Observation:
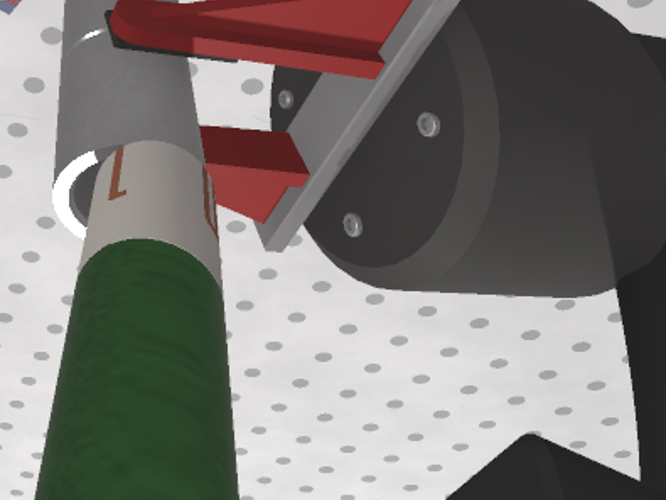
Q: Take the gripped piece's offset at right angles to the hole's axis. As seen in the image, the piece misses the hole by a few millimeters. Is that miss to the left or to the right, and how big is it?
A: To the right, 4.3 mm
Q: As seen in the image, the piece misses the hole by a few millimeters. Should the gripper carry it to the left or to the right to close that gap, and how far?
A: To the left, 4.3 mm
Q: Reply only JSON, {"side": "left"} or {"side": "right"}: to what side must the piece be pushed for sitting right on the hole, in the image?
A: {"side": "left"}
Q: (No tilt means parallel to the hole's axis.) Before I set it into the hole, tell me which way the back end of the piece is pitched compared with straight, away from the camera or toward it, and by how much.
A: Toward the camera by 17°
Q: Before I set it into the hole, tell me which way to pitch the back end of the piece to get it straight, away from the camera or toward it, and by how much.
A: Away from the camera by 17°
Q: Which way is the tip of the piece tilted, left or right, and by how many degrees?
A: Right, 5 degrees
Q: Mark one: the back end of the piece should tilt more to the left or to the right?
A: right
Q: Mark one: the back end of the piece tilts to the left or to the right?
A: left
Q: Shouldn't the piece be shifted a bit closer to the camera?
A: No
